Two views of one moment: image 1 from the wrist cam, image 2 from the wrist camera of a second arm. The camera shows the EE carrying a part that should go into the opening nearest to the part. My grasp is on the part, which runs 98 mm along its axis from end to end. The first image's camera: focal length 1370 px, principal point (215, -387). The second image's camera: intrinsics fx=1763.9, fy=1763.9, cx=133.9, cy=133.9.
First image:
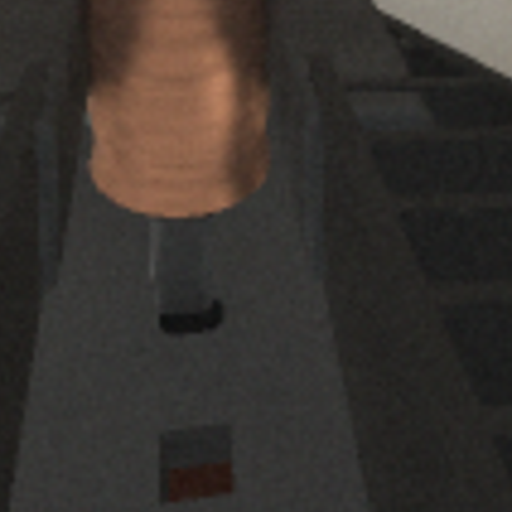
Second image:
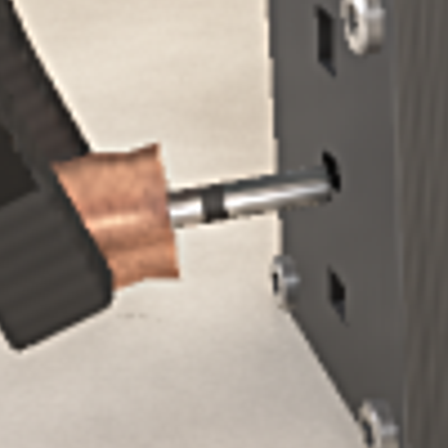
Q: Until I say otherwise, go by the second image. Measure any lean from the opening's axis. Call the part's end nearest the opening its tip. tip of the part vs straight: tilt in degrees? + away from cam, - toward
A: -10°
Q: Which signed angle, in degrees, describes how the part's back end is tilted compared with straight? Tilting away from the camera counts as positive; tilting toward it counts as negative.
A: +10°
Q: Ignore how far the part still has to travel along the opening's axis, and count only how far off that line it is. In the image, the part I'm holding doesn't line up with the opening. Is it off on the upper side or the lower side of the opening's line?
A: lower
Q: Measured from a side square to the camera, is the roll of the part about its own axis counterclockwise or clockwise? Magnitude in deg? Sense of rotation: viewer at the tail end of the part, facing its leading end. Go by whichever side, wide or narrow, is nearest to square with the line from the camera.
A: Can't tell exactly from this view: probably between 41° clockwise and 2° clockwise. I'd look again from closer, or from another side.
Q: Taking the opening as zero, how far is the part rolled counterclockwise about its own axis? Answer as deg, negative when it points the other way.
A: 1
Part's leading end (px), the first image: (183, 304)
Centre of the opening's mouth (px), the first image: (192, 316)
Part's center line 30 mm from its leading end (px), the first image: (177, 33)
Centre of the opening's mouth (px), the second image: (331, 170)
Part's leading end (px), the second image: (328, 183)
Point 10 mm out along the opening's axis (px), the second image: (237, 183)
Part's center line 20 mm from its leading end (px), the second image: (137, 215)
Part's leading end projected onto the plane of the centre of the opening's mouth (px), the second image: (333, 182)
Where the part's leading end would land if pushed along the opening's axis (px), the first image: (184, 307)
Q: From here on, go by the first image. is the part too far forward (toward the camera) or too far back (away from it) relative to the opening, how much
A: too far back, 1 mm
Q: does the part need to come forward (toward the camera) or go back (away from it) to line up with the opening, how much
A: forward, 1 mm
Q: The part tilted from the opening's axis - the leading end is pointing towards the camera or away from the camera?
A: Towards
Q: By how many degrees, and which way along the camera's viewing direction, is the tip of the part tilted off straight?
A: 4° toward the camera
